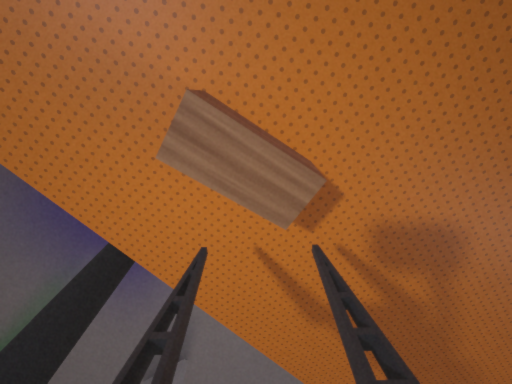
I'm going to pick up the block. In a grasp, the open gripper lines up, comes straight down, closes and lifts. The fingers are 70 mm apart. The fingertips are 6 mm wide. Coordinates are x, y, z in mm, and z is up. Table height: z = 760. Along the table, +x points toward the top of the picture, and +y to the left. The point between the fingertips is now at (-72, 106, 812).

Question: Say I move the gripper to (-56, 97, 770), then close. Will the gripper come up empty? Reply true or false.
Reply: true
